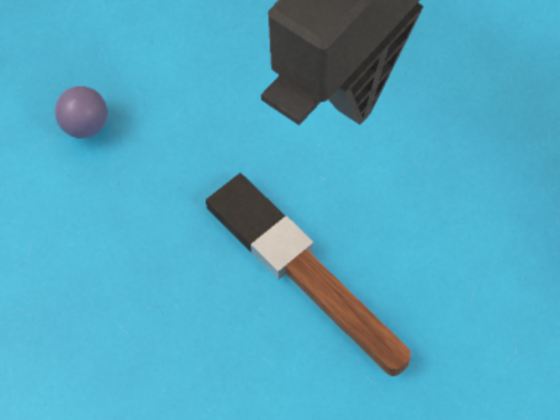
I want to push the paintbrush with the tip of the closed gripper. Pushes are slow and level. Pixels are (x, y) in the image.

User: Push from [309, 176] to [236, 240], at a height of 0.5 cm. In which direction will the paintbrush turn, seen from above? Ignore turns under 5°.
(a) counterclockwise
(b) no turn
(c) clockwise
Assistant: a
